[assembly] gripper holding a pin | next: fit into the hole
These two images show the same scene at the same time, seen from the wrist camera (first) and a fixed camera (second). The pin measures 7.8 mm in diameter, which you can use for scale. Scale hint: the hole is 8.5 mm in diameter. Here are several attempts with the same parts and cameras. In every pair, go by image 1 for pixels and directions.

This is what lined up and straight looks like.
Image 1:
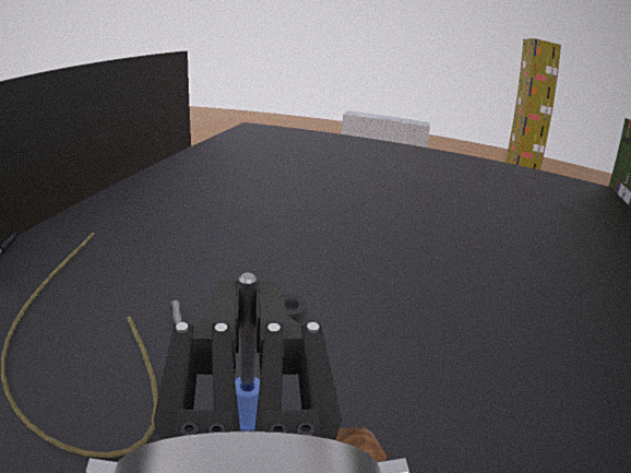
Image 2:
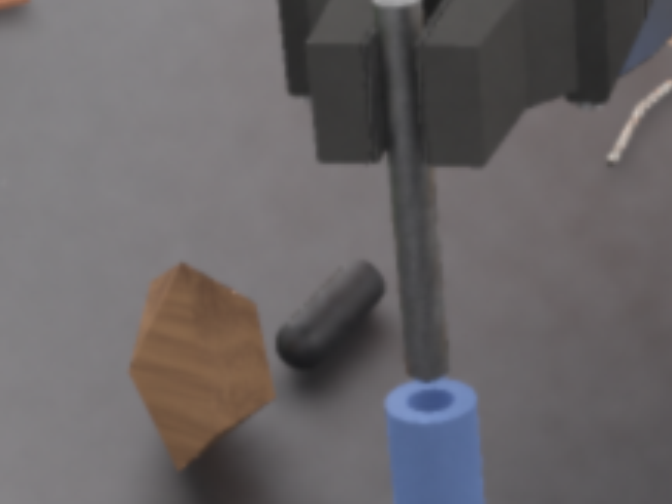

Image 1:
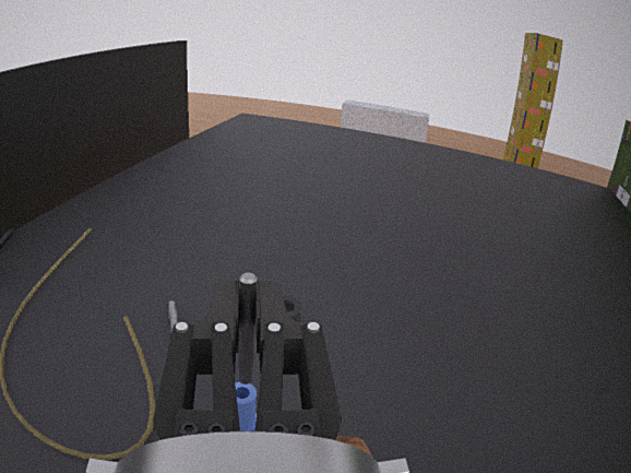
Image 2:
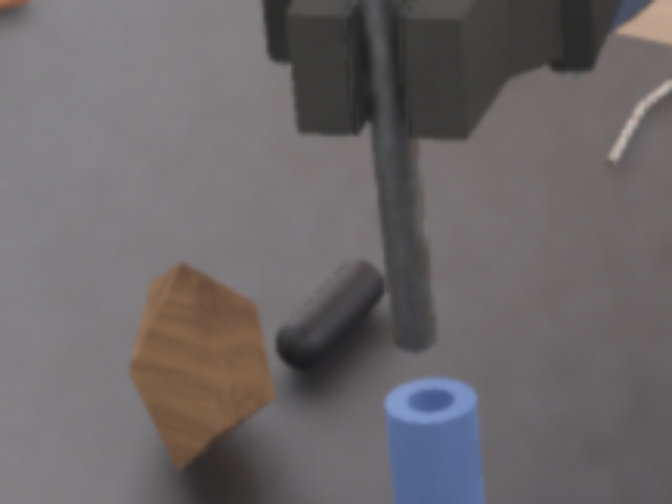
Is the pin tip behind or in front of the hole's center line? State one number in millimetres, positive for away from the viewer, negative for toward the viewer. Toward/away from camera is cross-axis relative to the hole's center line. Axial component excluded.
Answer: 0.6
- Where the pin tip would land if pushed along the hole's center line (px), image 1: x=245, y=391

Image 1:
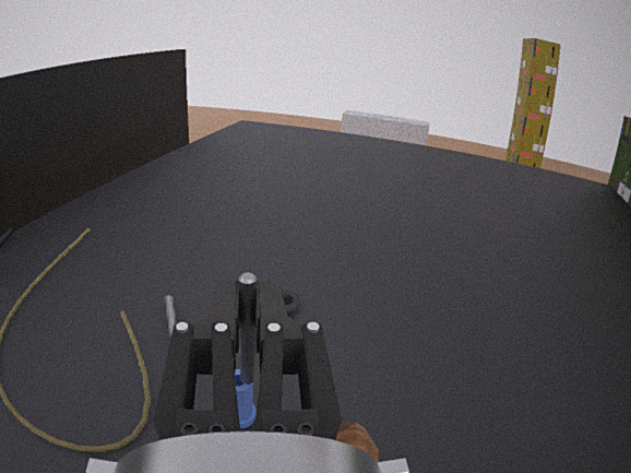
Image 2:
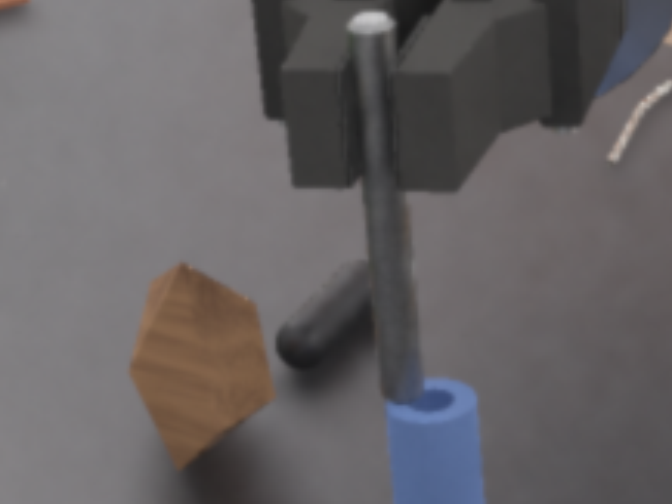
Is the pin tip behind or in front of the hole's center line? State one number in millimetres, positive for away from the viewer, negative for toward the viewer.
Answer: -0.4
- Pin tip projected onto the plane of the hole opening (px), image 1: x=247, y=380
